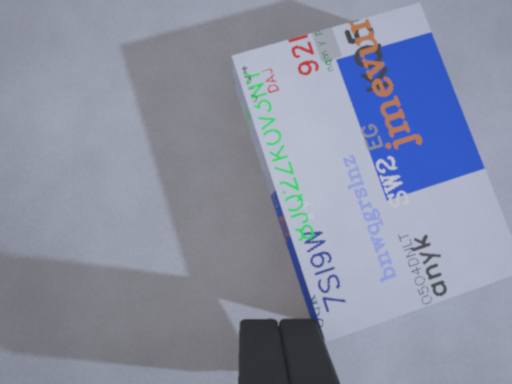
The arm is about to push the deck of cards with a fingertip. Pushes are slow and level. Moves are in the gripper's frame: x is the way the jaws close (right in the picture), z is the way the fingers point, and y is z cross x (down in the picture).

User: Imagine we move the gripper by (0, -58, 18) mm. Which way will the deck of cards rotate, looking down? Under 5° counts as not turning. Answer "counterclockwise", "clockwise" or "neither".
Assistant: clockwise

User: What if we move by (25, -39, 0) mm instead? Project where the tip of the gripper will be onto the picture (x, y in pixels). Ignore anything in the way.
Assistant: (377, 226)

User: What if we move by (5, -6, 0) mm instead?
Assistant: (294, 339)

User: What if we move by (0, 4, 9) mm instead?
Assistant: (273, 348)
